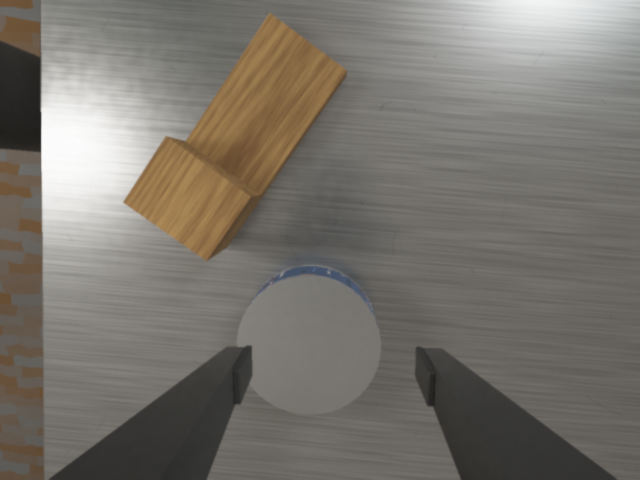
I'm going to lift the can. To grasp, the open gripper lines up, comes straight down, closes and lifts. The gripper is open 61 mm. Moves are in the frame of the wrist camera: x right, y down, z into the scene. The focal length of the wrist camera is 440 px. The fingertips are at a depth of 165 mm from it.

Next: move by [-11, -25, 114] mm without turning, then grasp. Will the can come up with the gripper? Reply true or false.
false

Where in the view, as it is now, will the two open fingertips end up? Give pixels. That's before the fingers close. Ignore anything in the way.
[262, 271] and [358, 272]

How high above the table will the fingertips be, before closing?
9 mm
